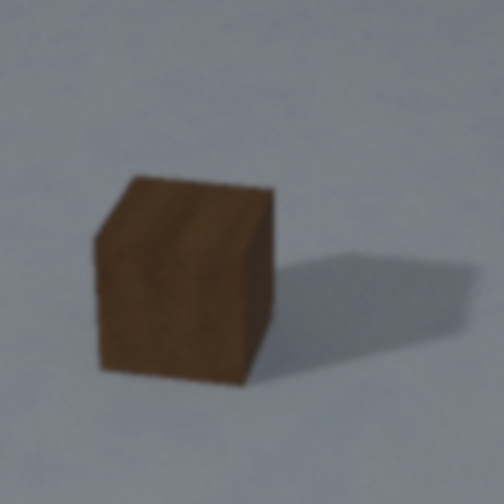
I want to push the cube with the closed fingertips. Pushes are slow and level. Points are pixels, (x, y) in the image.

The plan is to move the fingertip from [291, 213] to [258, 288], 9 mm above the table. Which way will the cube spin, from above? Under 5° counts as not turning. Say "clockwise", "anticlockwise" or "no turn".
clockwise
